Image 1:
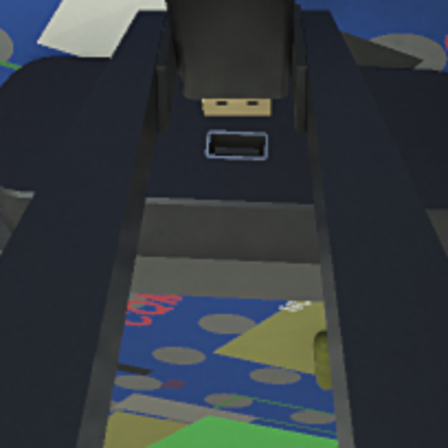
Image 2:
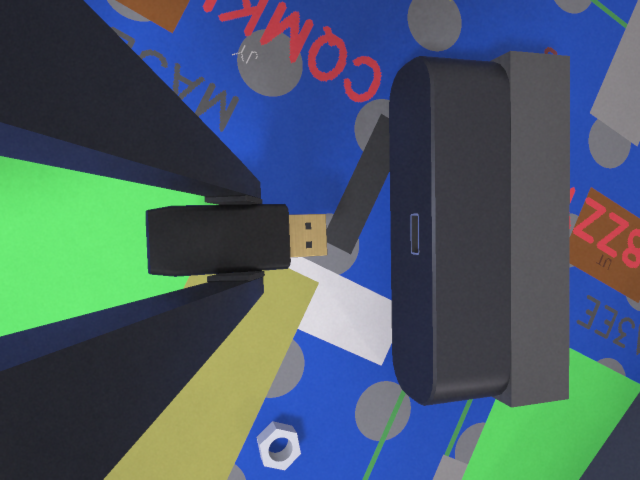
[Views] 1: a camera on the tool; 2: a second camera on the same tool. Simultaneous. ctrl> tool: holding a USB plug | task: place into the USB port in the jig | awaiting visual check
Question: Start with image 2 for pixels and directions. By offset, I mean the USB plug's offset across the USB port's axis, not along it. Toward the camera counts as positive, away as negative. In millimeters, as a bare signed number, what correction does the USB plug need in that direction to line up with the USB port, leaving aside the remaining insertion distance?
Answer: -8.9

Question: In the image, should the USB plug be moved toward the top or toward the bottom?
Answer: Bottom

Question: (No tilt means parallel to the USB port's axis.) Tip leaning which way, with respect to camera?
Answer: Away from the camera.

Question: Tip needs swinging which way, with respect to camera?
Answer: Toward the camera.
